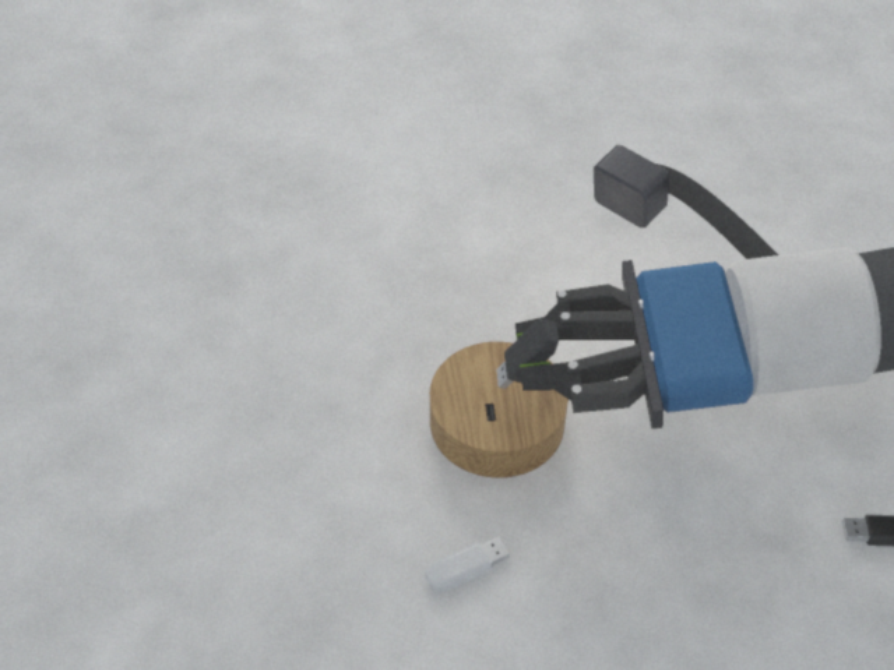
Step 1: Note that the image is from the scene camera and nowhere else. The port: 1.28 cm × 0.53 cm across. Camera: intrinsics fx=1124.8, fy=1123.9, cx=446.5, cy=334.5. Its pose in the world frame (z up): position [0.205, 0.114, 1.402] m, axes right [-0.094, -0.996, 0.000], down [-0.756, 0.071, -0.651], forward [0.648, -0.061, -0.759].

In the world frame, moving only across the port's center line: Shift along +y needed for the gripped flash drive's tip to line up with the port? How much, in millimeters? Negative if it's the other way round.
5
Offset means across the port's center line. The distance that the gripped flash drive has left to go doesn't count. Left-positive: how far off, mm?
-5 mm
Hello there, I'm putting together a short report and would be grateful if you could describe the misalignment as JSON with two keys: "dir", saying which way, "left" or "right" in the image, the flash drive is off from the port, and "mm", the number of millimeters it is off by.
{"dir": "right", "mm": 5}
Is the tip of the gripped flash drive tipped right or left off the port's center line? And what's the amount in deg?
31° left
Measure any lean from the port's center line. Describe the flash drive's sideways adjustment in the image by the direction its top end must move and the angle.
Left, 31°
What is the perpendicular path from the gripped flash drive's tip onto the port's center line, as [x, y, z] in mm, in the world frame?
[0.1, 4.7, 0.0]
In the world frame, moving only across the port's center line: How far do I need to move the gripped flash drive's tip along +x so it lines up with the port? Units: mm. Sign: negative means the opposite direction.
0
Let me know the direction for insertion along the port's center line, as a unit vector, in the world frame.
[0.00, 0.00, -1.00]
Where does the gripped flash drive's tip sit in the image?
(500, 379)
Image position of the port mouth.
(490, 412)
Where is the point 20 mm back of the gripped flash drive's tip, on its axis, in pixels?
(521, 360)
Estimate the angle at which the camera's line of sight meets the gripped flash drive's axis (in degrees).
48
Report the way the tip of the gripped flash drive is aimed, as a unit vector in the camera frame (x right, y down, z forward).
[-0.51, 0.54, 0.67]
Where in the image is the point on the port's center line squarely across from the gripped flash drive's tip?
(492, 379)
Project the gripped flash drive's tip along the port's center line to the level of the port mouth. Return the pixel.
(498, 411)
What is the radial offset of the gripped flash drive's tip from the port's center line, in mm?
5
